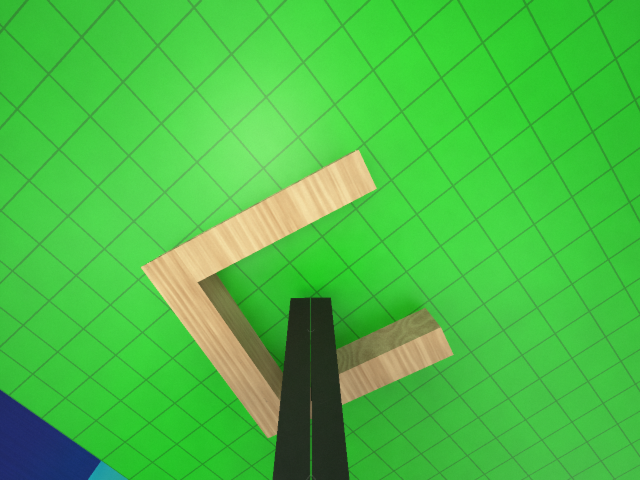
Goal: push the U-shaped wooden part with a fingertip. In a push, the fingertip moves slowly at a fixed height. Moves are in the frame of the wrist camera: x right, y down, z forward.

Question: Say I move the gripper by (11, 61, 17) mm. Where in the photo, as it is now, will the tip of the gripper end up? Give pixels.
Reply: (334, 422)

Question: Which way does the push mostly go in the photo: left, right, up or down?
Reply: down

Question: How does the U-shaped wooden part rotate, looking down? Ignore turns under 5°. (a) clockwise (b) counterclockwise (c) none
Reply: a
